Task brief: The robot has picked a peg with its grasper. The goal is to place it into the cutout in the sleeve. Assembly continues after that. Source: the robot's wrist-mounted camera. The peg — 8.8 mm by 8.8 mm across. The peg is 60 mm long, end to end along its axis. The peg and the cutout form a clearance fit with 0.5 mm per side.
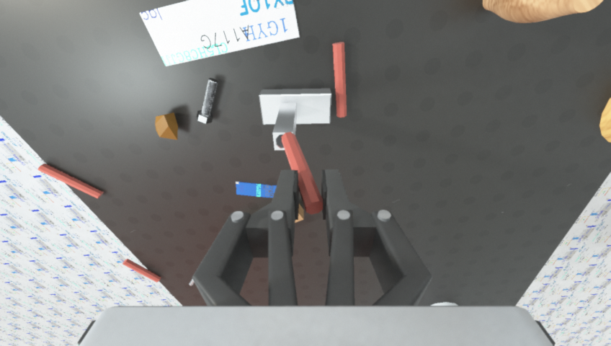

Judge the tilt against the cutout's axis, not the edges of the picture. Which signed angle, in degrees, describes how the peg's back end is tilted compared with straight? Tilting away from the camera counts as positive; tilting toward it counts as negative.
+4°
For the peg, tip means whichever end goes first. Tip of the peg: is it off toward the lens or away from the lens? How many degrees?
Toward the lens, 4°
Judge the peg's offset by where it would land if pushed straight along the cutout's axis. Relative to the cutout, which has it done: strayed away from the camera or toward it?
toward
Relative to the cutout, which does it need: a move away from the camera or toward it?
away
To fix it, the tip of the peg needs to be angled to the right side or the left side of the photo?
It needs to be angled to the right side.
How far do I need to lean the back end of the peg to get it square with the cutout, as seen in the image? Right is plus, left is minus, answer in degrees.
-17°
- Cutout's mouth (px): (283, 141)
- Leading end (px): (288, 138)
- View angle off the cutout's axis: 28°
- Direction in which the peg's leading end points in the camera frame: [-0.26, -0.65, 0.71]
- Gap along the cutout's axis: 1.6 mm
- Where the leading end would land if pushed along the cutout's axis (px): (288, 137)
